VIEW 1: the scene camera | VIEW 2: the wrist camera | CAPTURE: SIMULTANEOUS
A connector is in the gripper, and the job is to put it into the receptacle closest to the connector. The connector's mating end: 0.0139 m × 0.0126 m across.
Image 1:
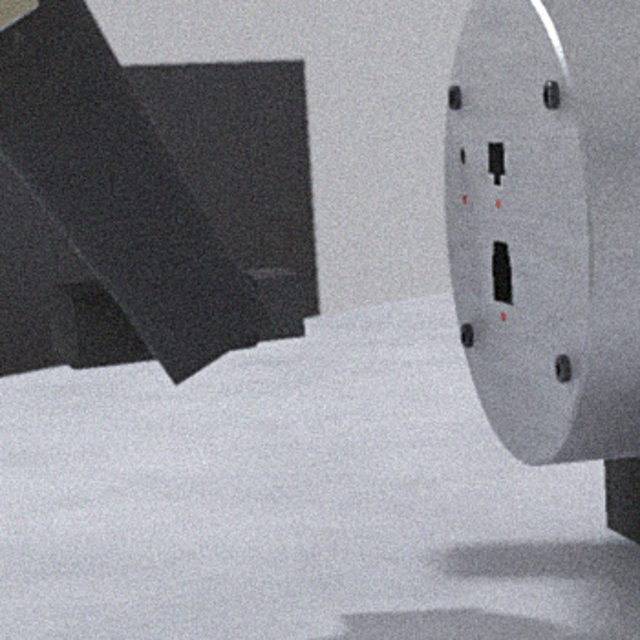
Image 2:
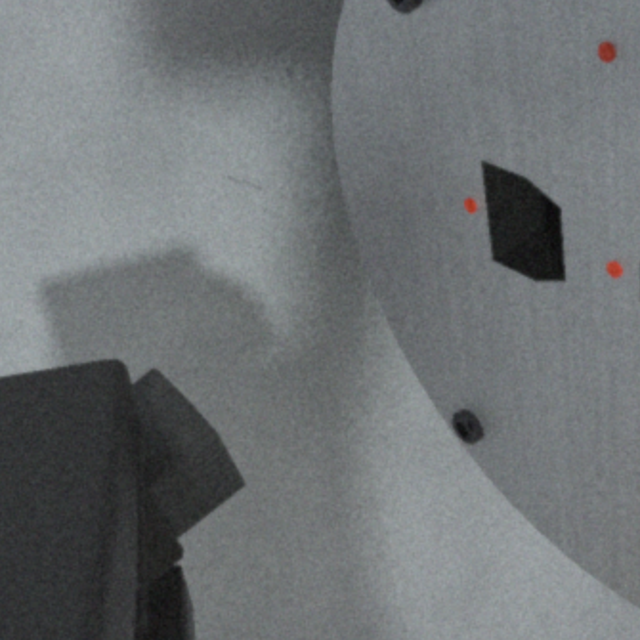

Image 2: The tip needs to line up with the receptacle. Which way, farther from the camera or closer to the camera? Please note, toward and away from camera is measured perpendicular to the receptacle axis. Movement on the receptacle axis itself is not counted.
closer
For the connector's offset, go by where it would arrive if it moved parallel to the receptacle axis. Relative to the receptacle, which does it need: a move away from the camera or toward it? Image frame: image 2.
toward
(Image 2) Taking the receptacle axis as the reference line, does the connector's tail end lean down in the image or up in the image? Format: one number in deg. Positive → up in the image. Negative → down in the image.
-7
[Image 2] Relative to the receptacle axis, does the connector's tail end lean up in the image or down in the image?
down
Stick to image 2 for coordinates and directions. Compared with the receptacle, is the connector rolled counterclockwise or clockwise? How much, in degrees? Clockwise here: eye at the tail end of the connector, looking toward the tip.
6° clockwise
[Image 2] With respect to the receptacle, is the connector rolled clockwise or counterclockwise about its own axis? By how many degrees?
6° clockwise
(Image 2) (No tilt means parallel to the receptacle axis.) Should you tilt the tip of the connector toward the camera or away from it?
away
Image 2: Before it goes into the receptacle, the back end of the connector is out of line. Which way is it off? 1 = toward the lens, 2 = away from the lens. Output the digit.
2
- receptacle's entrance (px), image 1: [501, 272]
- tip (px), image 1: [291, 300]
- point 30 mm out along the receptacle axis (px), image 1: [364, 282]
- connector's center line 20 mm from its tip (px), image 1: [199, 311]
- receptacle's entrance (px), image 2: [523, 228]
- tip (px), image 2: [204, 430]
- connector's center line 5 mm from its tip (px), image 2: [170, 457]
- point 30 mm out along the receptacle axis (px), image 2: [322, 351]
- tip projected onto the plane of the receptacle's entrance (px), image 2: [512, 242]
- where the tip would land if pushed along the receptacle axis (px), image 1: [506, 284]
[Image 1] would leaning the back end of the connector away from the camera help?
yes
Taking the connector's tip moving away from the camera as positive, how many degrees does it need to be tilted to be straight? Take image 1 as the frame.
-10°
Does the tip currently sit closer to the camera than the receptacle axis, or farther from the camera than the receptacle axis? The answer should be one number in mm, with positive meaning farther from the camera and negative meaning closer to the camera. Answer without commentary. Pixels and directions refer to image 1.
-3
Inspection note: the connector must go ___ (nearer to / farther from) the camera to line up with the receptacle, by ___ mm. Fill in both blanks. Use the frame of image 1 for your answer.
Farther from, 3 mm
